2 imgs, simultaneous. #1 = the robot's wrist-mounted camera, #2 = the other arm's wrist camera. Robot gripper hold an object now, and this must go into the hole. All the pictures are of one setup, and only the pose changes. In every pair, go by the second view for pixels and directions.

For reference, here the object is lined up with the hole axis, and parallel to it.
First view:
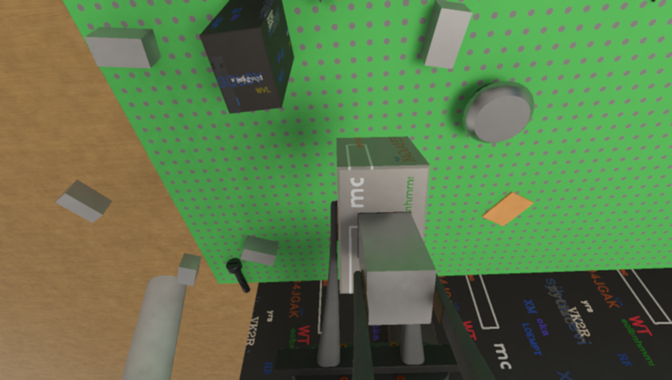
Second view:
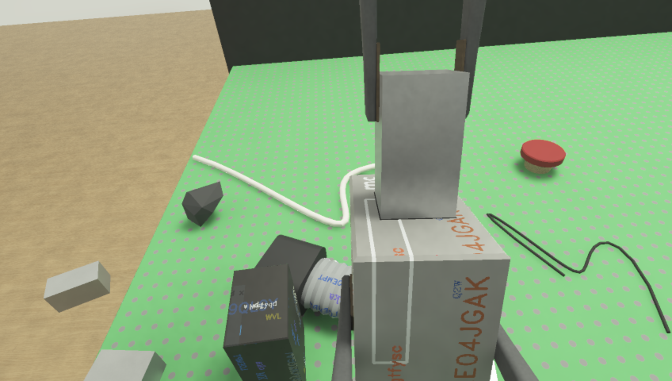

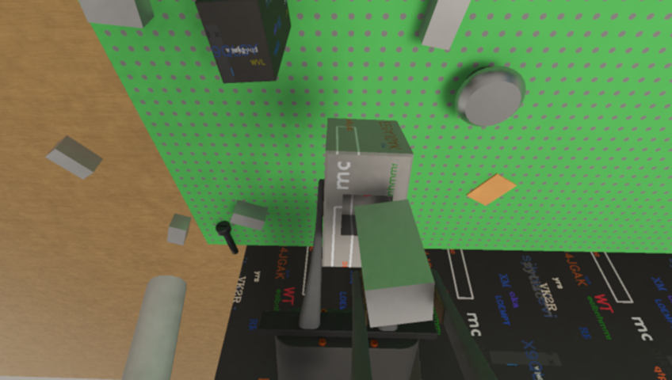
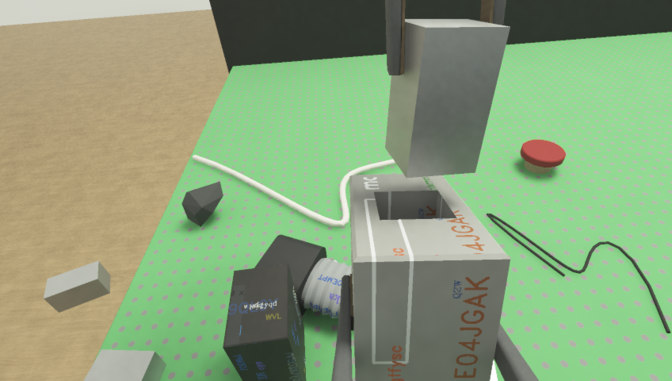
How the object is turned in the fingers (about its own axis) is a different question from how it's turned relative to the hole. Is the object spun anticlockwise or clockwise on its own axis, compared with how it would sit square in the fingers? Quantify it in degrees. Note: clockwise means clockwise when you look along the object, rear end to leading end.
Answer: 7° anticlockwise

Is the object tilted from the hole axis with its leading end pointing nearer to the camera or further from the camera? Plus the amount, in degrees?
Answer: 9° further
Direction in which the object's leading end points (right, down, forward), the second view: [-0.01, 0.86, 0.51]

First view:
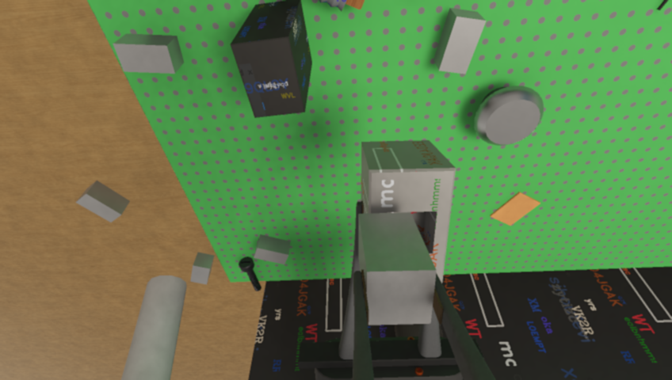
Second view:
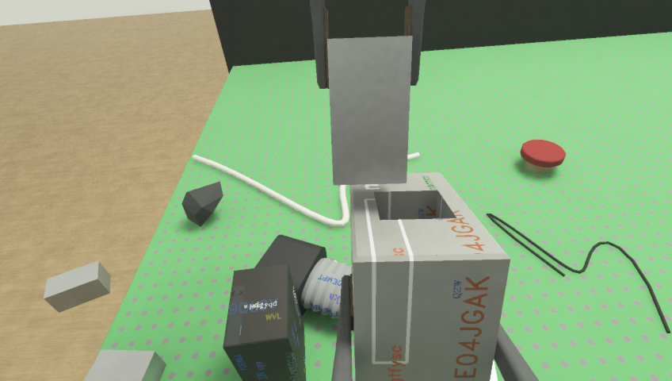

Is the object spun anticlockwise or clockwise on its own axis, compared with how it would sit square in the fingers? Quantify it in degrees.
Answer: 0°

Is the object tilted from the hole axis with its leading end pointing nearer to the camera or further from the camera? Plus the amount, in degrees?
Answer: 0°
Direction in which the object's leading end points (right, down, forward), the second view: [0.03, 0.93, 0.36]

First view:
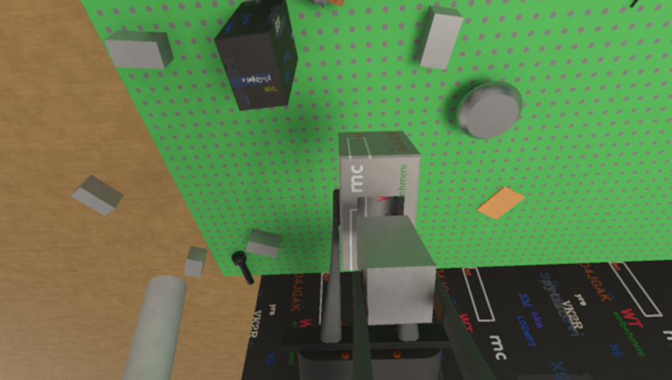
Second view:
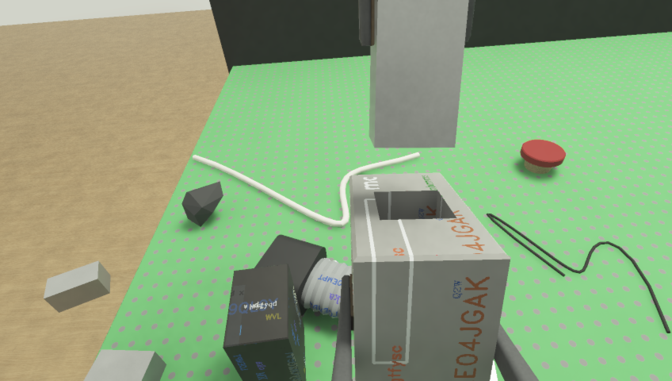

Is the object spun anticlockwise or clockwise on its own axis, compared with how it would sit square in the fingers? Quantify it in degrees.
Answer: 0°

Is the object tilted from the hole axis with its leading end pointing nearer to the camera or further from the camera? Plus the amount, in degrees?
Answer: 4° nearer
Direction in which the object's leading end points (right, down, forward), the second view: [0.01, 0.96, 0.30]
